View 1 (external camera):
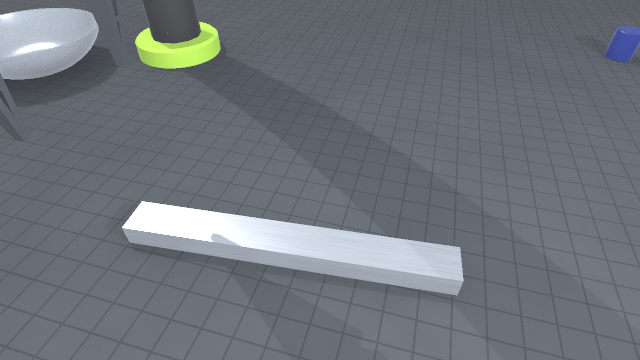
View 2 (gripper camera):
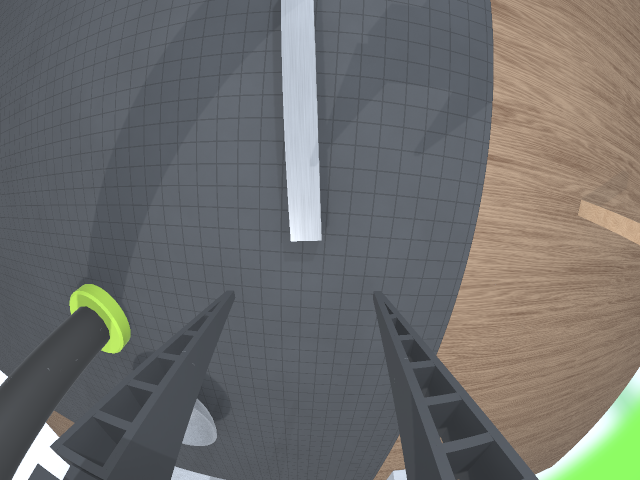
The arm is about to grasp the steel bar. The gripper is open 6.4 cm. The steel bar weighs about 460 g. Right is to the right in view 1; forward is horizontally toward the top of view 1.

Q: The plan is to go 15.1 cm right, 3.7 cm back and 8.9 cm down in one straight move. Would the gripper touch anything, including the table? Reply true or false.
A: false
